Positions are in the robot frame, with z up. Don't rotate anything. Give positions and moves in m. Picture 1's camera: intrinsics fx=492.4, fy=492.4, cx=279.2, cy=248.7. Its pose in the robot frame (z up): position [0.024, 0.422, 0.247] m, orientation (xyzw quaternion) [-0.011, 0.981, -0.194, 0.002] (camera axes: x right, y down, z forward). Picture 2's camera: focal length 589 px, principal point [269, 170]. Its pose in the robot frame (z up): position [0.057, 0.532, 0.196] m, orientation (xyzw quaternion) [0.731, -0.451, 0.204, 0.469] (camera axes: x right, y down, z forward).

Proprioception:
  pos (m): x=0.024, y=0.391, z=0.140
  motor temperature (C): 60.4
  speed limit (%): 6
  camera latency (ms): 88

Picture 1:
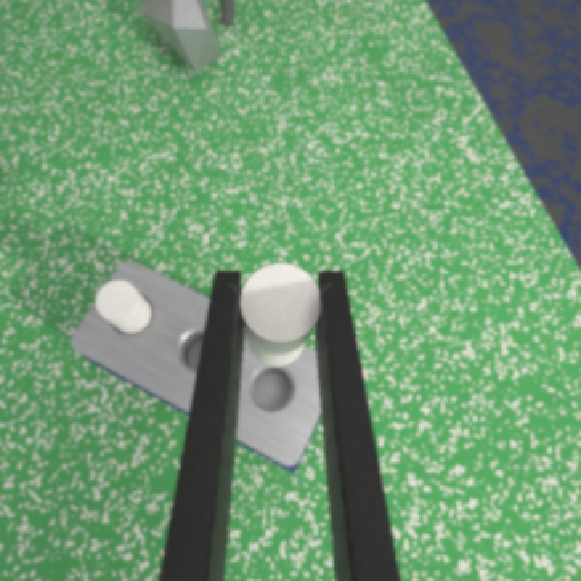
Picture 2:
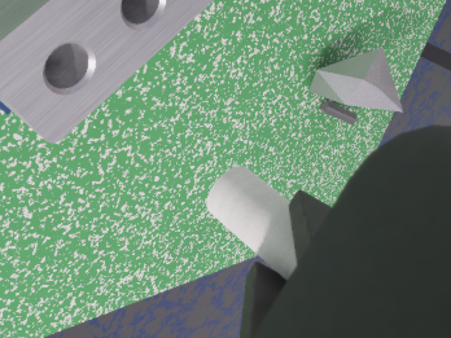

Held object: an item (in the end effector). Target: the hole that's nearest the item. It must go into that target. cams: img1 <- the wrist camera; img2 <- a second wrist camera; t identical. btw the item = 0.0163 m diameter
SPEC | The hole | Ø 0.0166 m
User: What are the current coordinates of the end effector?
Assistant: x=0.024, y=0.391, z=0.140

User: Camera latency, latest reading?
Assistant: 88 ms

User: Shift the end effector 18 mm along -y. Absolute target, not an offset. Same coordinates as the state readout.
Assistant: x=0.024, y=0.373, z=0.140

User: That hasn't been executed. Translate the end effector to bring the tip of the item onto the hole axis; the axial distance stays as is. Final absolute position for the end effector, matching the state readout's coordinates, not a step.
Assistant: x=0.026, y=0.396, z=0.140
